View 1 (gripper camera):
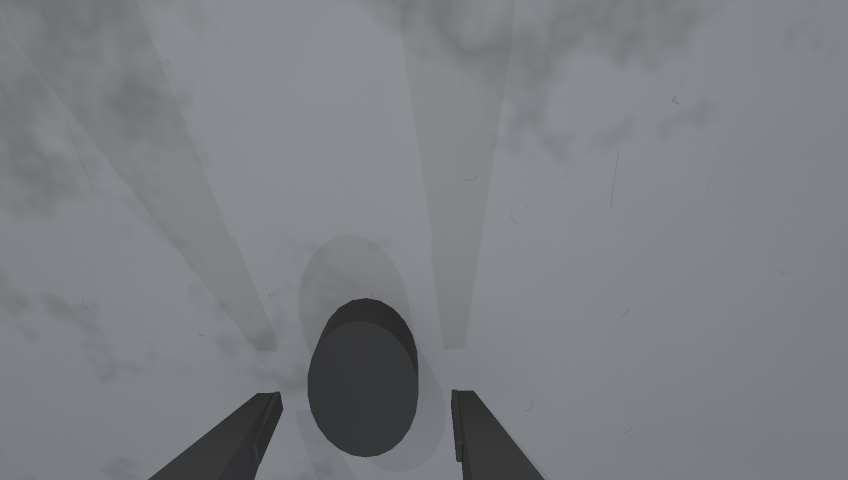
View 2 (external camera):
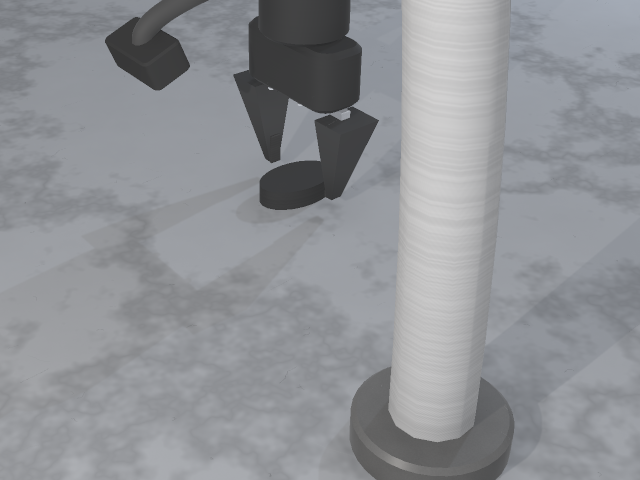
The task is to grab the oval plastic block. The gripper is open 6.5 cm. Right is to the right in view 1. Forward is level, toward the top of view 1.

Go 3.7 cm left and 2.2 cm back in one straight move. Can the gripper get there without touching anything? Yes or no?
No
